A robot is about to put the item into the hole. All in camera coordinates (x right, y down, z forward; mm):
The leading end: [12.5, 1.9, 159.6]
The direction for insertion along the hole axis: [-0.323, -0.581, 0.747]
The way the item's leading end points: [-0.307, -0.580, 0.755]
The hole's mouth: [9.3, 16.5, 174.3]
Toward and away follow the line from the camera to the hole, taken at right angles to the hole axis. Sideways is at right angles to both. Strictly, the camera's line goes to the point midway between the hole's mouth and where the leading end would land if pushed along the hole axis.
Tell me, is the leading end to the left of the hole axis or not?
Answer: No
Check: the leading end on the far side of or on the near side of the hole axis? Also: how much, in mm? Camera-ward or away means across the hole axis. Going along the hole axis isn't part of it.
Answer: Near side, 17.7 mm
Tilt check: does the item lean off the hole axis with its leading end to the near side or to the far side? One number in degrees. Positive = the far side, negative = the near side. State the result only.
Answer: 0.7
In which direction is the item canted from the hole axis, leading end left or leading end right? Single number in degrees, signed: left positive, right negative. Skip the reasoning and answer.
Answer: -0.7
